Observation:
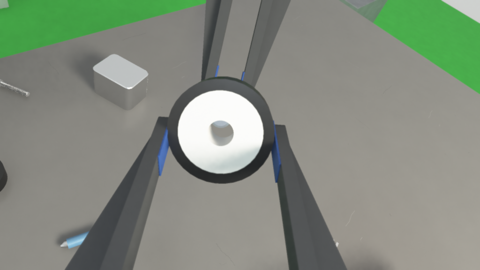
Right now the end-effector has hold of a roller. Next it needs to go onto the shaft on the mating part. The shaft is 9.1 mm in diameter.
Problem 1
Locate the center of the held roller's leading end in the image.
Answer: [223, 125]
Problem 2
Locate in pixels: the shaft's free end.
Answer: [220, 117]
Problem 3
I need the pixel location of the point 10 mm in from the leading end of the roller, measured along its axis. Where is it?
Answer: [221, 131]
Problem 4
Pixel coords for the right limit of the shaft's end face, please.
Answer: [229, 117]
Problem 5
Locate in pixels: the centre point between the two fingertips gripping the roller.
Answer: [222, 126]
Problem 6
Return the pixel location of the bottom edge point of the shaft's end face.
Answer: [220, 126]
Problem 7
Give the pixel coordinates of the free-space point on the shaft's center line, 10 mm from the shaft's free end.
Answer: [220, 120]
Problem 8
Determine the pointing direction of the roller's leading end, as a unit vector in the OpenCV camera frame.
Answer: [0.03, -0.24, 0.97]
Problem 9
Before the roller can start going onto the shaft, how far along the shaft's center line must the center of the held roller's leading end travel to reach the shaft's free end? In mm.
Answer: Hard to tell when looking along the axis: roughly 0 to 10 mm. A look from the side would settle it.
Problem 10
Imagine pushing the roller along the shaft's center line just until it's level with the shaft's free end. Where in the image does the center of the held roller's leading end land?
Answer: [223, 124]
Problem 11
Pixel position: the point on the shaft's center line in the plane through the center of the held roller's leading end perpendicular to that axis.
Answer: [220, 118]
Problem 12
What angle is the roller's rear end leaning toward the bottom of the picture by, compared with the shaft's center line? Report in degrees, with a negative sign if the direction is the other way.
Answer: 5
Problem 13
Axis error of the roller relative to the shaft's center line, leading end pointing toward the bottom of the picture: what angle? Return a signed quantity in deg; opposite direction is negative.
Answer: -5
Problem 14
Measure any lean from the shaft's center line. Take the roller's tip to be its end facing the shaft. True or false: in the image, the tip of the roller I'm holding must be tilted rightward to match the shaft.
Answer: False
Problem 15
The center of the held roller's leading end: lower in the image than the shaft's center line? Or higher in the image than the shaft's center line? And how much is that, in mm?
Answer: lower, 3.0 mm
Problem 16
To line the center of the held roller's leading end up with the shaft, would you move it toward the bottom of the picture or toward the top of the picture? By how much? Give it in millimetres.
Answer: up, 3.0 mm
